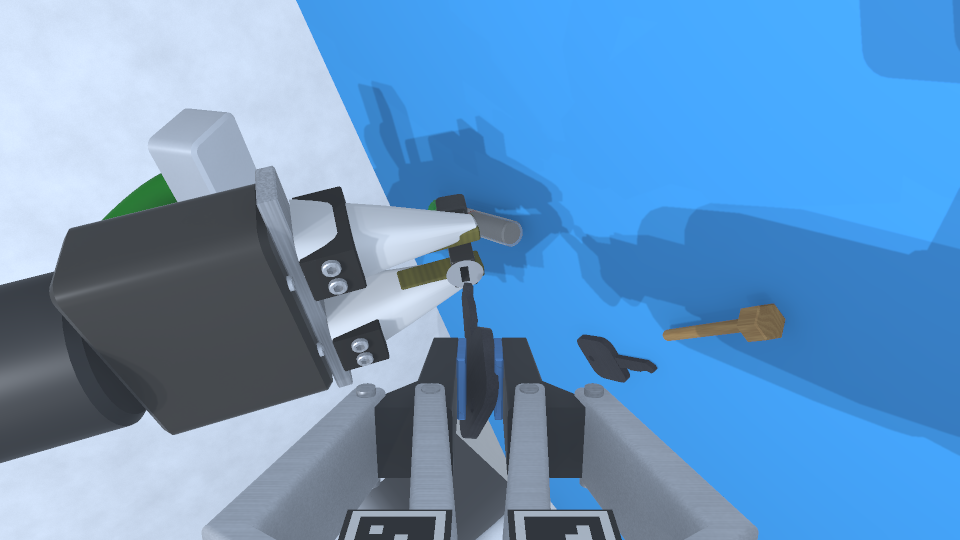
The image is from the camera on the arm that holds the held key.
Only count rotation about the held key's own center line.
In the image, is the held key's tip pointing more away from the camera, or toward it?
away

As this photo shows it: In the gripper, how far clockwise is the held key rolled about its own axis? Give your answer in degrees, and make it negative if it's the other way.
17

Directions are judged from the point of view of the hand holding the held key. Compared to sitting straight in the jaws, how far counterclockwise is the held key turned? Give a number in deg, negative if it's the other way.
-17
